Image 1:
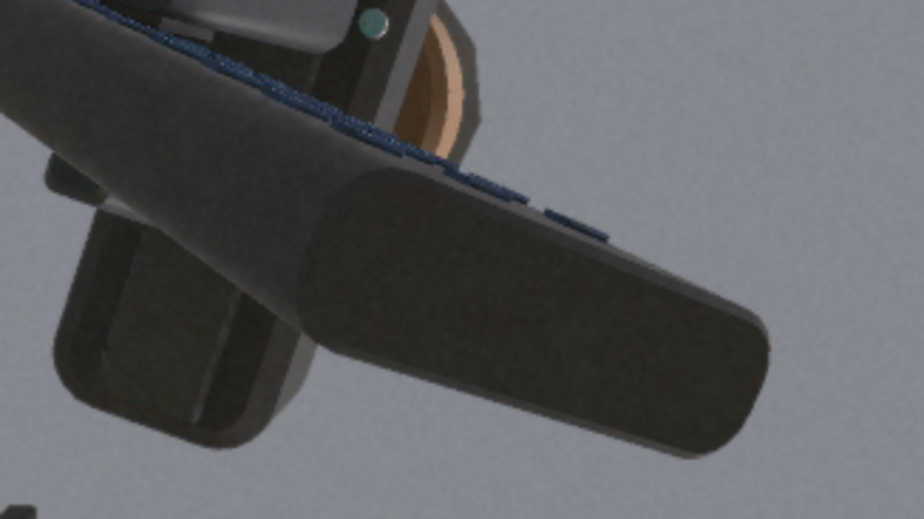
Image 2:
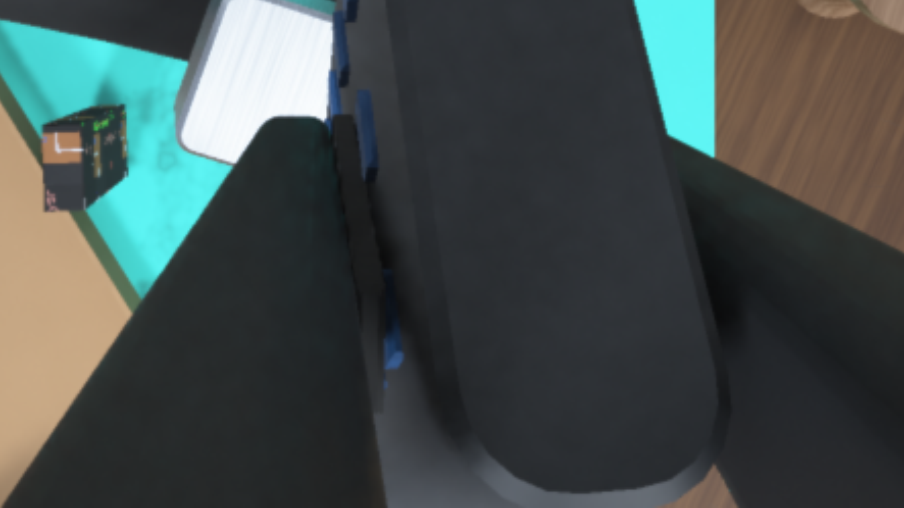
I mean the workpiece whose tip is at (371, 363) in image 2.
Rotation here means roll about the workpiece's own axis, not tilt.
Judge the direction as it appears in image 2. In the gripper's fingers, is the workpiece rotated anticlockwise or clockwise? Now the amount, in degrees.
anticlockwise, 5 degrees
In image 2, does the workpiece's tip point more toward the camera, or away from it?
away
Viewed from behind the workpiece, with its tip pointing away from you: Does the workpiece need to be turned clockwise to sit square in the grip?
yes
